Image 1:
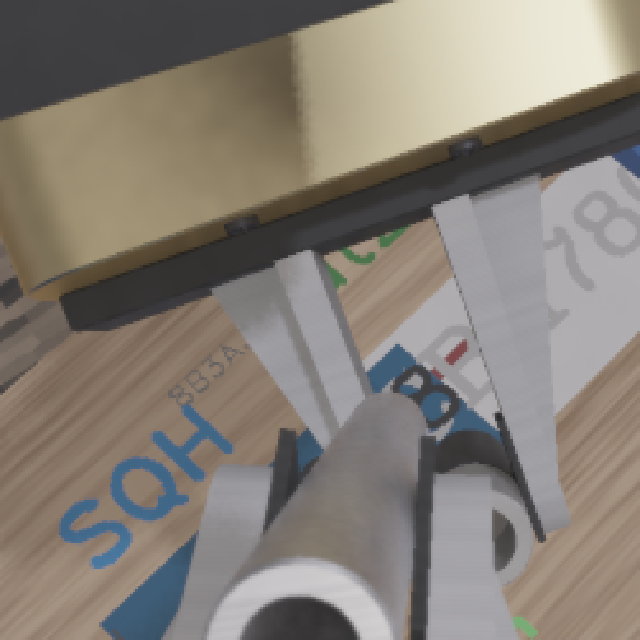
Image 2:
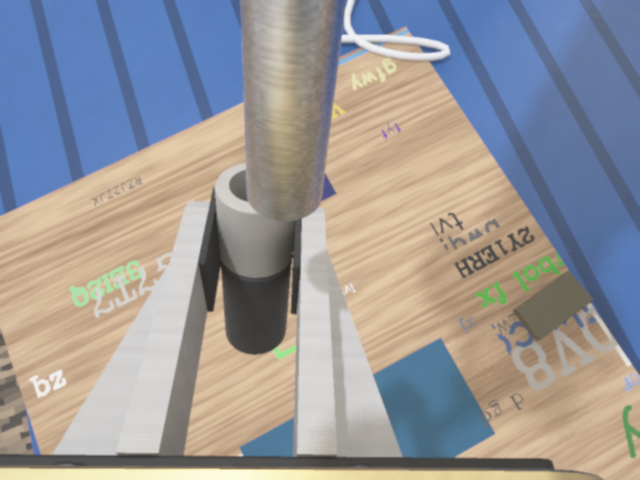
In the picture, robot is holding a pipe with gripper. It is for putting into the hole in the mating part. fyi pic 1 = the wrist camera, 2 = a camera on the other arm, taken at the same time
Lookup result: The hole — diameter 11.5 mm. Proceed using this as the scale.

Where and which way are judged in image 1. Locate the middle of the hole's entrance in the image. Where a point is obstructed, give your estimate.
[480, 542]
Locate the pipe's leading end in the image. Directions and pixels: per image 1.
[387, 431]
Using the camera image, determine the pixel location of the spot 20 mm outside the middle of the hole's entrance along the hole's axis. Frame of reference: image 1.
[485, 580]
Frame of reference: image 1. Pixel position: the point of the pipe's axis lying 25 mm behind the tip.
[377, 456]
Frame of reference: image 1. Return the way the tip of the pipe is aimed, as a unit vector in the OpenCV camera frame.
[-0.05, -0.20, 0.98]
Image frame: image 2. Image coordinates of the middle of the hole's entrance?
[257, 185]
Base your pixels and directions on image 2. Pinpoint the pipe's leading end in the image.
[284, 194]
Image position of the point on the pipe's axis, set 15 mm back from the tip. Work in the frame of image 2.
[288, 103]
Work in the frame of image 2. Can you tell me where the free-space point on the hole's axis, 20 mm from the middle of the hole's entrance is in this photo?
[257, 96]
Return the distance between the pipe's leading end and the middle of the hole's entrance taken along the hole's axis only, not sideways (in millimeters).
17.9
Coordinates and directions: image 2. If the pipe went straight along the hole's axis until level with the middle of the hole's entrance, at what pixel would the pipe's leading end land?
[279, 275]
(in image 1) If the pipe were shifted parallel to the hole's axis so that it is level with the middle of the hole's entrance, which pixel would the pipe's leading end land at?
[391, 409]
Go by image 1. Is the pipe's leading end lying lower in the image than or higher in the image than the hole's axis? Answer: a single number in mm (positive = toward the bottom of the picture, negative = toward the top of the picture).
-21.1
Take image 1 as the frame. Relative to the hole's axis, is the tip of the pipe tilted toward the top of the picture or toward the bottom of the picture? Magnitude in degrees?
4 deg down
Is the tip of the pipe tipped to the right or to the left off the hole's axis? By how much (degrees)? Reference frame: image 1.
1 deg right
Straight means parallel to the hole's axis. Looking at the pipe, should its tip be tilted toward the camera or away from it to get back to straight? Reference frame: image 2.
toward
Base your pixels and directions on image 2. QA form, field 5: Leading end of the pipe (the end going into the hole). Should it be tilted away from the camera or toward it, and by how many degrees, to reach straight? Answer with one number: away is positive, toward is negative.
-4°
